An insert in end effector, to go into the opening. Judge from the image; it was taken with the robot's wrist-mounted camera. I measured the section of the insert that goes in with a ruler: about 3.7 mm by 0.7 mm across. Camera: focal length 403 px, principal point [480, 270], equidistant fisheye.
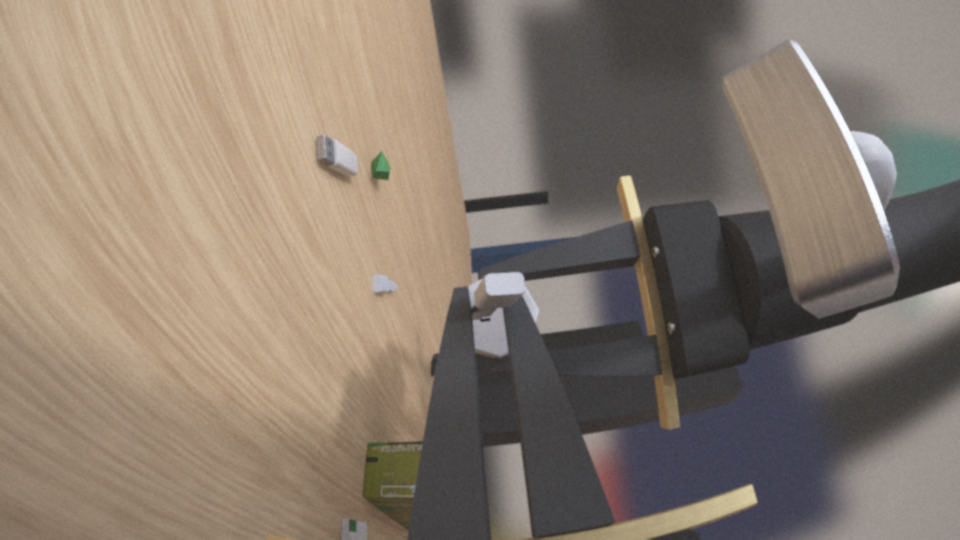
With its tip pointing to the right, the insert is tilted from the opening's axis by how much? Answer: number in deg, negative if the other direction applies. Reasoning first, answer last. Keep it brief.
Tip at [475, 319]
30 mm back along its center line: [491, 300]
If it were straight, that would be at [467, 301]
The difference has a component of 23.3 px to the right
At about 3.32 px/mm, that's 23.3 / 3.32 = 7.0 mm
Its tail end leans asin(7.0 / 30) = 13° that way, so its tip points to the left
Answer: -13
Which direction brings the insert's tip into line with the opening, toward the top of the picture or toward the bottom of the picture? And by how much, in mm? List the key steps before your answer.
Tip at [475, 319], opening at [485, 319]
Gap along the axis ≈ 22.5 mm
Pushed straight in, it lands at [479, 328]
Its miss has a component of 8.5 px toward the bottom of the picture
Scale that way ≈ 2.3 px/mm
Offset = 8.5 / 2.3 = 3.7 mm
Answer: 3.7 mm up
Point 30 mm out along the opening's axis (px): [480, 305]
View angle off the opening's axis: 11°
